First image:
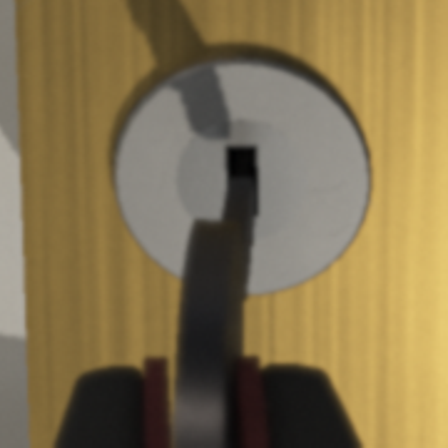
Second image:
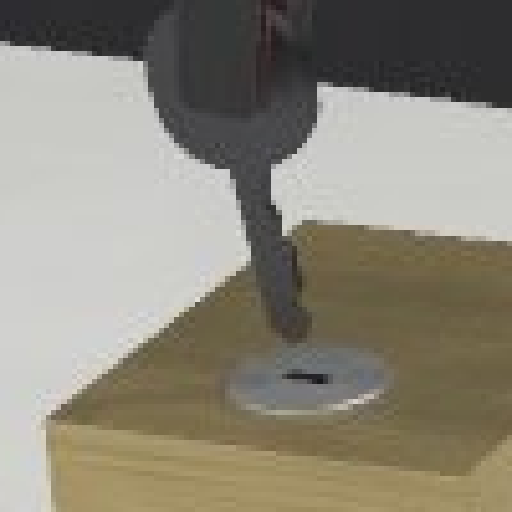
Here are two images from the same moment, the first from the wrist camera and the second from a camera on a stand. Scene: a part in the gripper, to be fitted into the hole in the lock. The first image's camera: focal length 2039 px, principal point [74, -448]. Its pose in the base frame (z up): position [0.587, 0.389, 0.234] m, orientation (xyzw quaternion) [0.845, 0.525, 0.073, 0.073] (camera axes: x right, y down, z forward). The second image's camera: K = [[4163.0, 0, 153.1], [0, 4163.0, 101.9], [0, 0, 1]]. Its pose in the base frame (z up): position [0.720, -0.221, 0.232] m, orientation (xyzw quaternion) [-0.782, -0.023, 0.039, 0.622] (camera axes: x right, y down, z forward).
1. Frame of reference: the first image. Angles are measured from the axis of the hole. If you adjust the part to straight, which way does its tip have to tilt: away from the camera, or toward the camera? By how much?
Toward the camera, 8 degrees

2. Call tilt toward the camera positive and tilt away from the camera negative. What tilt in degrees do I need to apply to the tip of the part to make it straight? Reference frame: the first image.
+8°

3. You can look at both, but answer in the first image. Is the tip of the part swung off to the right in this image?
Yes.

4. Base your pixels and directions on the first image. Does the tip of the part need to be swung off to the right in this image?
No.

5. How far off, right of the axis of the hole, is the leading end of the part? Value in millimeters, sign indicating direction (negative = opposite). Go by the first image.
0.0

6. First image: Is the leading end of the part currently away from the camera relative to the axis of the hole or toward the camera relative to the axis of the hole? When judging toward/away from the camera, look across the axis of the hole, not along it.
toward

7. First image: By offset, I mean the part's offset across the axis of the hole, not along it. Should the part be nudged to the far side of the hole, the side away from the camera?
Yes
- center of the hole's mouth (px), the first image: [242, 180]
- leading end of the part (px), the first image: [242, 201]
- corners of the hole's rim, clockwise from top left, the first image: [225, 144], [258, 145], [258, 216], [226, 216]
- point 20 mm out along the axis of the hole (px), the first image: [243, 297]
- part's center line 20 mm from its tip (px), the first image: [229, 292]
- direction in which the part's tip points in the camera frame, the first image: [0.14, -0.07, 0.99]
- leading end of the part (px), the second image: [297, 340]
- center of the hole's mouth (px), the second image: [306, 377]
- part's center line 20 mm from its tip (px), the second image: [265, 216]
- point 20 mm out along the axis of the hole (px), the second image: [296, 251]
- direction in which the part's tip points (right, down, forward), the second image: [0.24, 0.92, 0.30]
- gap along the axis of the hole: 5.8 mm
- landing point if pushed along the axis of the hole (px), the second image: [300, 376]
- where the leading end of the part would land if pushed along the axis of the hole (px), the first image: [242, 170]
